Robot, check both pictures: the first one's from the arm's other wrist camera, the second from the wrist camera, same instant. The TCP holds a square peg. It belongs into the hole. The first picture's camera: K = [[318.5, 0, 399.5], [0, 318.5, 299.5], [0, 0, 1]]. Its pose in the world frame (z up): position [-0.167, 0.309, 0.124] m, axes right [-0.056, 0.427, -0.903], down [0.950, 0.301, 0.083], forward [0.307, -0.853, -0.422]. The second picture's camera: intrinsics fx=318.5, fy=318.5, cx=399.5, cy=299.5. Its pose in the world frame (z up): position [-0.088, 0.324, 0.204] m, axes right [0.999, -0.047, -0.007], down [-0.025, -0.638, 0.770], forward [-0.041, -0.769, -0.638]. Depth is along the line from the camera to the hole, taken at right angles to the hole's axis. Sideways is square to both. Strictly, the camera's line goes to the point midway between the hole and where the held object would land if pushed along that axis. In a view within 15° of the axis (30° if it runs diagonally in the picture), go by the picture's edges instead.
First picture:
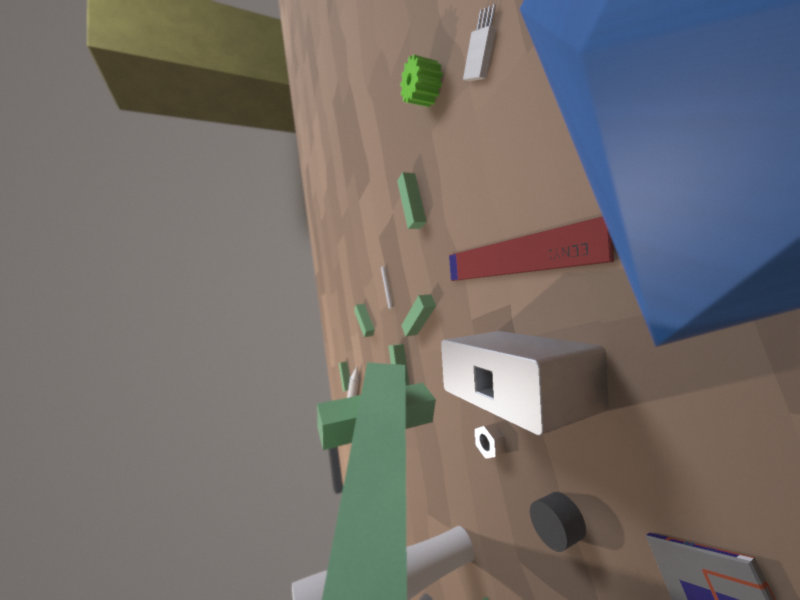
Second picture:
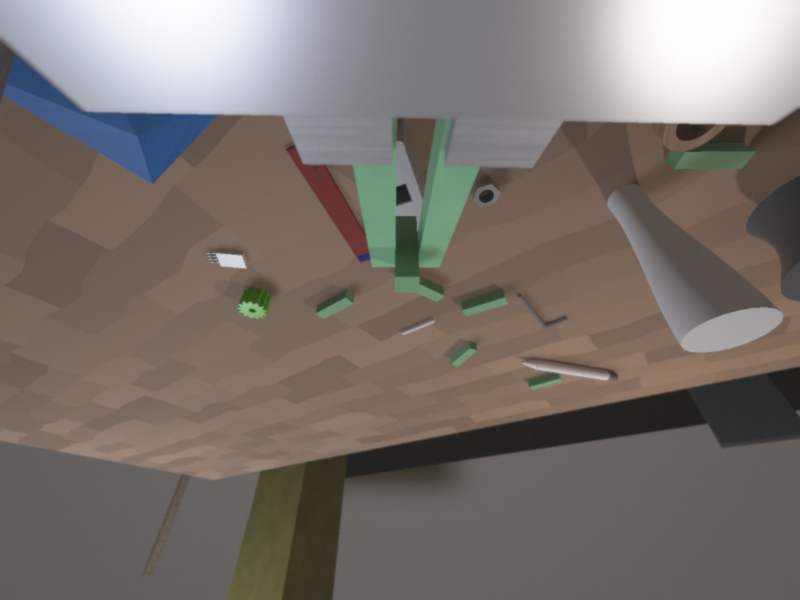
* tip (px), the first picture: (427, 401)
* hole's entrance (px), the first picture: (483, 382)
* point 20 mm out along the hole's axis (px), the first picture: (443, 391)
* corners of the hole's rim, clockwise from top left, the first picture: (474, 366), (491, 372), (493, 399), (475, 391)
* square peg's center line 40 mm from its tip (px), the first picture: (326, 425)
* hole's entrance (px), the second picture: (399, 195)
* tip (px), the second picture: (405, 224)
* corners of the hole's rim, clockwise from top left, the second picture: (387, 190), (405, 184), (411, 200), (394, 206)
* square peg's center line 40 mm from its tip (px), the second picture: (406, 281)
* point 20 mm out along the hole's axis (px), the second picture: (399, 216)
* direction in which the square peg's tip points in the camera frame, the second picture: [0.00, -0.79, 0.61]
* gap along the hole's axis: 26.8 mm
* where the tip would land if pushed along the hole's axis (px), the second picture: (405, 196)
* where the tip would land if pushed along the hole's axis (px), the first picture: (481, 388)
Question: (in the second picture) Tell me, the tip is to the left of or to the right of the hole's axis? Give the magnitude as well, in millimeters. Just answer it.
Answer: right, 3.4 mm
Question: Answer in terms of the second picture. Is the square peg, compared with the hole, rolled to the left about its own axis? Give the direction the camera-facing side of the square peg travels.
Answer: no
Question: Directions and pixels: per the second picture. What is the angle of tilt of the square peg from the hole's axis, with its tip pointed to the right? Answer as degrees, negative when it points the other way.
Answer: -1
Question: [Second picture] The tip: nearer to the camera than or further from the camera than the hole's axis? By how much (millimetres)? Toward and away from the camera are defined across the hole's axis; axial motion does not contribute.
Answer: further, 0.4 mm
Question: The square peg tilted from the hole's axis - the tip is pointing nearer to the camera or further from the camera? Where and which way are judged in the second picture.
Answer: nearer
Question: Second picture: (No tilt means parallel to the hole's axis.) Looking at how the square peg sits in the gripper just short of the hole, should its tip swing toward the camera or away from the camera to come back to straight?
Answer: Its tip should swing 2° away from the camera.
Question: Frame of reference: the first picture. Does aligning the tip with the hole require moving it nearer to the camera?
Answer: yes
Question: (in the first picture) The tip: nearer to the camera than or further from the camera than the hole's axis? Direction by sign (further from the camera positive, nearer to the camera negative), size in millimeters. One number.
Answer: 2.6
